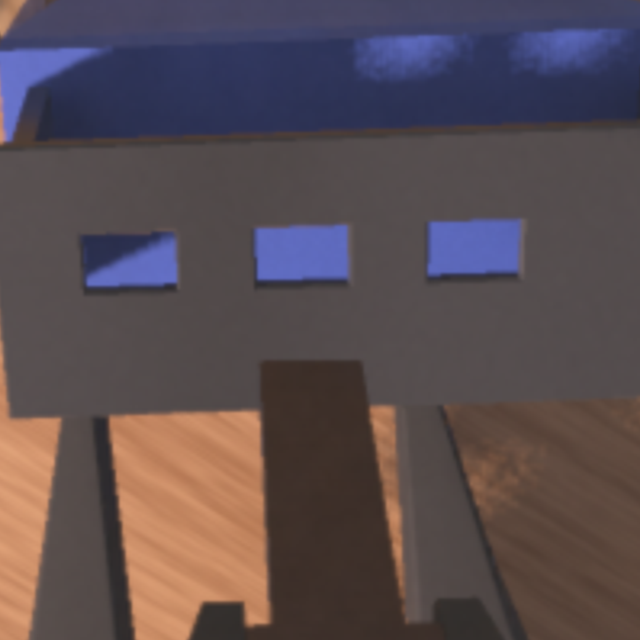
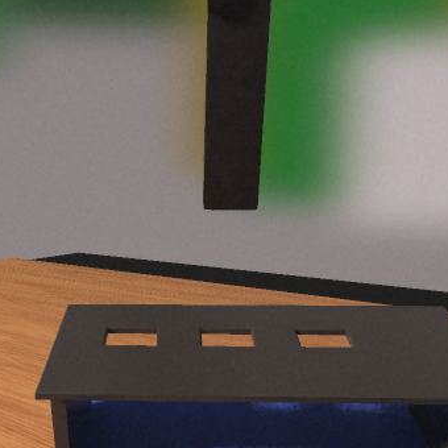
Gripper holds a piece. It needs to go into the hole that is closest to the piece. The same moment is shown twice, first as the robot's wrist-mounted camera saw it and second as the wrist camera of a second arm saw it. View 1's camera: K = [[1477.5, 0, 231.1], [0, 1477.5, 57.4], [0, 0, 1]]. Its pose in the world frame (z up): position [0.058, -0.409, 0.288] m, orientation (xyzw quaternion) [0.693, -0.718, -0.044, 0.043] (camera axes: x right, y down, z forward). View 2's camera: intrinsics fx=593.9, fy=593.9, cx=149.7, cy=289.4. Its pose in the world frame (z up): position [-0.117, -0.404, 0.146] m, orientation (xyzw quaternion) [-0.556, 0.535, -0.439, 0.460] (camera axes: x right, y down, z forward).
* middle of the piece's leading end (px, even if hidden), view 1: [310, 387]
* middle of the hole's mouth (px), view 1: [302, 257]
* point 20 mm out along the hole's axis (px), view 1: [312, 344]
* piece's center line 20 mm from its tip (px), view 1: [322, 510]
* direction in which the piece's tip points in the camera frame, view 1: [-0.01, -0.35, 0.94]
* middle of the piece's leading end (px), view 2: [229, 205]
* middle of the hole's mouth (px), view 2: [227, 336]
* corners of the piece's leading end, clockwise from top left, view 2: [204, 200], [252, 200], [255, 210], [205, 209]
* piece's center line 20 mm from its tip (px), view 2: [233, 102]
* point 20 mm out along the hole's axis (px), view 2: [231, 251]
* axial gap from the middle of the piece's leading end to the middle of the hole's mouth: 30 mm
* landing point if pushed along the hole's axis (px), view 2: [223, 334]
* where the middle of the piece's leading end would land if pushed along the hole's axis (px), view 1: [296, 252]
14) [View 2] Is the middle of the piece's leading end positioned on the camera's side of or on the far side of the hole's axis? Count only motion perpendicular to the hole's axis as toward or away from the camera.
far side
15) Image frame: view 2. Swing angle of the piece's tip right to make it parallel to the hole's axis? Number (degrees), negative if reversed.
0
